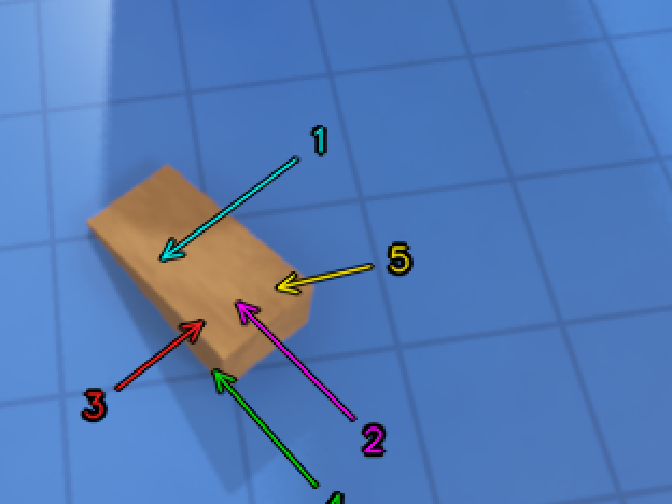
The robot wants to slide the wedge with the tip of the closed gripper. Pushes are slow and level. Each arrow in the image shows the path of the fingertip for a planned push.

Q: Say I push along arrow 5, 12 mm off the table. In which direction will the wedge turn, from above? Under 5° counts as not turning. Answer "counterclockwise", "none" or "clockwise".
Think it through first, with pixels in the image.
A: The push goes from [370, 266] to [279, 287].
In the image, it goes mostly left.
The center of mass is at [211, 280]. Projected to the push's height, it's at [211, 272].
The push's line passes below the center of mass.
Pushing left, below the center of mass, turns it clockwise.
Answer: clockwise
